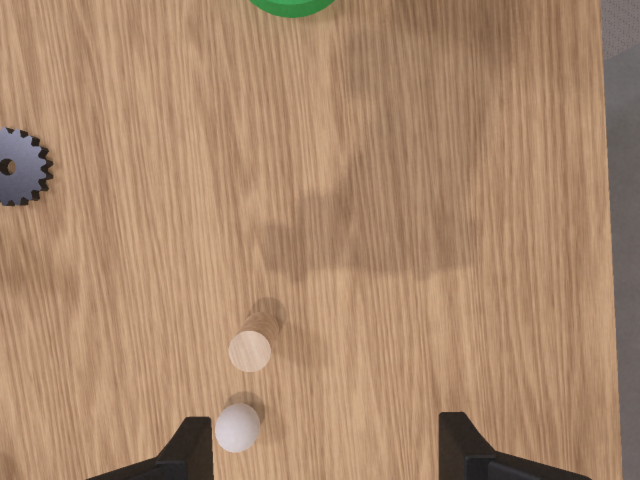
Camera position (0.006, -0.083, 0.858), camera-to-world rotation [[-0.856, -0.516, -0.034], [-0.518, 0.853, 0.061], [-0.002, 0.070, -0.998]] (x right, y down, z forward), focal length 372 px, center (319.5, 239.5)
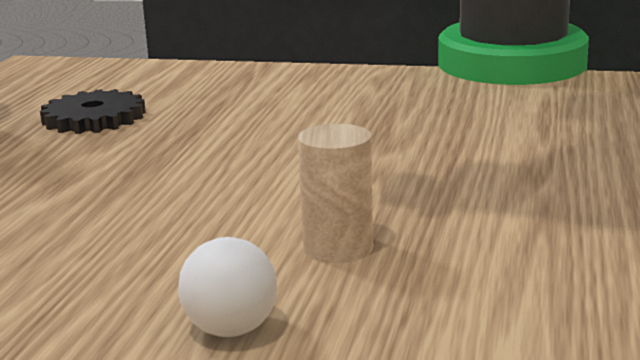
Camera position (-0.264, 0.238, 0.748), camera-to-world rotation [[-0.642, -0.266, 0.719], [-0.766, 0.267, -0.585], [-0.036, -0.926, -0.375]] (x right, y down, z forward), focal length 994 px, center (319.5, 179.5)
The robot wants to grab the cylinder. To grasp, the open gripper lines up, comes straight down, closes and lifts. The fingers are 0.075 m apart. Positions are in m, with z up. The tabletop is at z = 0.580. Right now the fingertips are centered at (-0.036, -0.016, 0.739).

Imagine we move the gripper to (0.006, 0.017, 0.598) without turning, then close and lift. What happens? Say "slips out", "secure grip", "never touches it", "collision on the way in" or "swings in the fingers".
secure grip

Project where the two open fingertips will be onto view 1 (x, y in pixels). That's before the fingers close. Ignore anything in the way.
(195, 334) and (300, 332)

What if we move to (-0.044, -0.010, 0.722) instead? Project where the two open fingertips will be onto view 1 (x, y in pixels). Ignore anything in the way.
(236, 448) and (433, 445)

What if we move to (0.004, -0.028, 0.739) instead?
(124, 363) and (352, 359)

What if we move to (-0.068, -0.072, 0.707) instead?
(369, 331) and (551, 328)

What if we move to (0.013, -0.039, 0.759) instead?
(76, 341) and (352, 336)

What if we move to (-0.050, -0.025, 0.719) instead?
(270, 419) and (464, 415)

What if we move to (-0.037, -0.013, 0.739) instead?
(210, 461) and (434, 457)
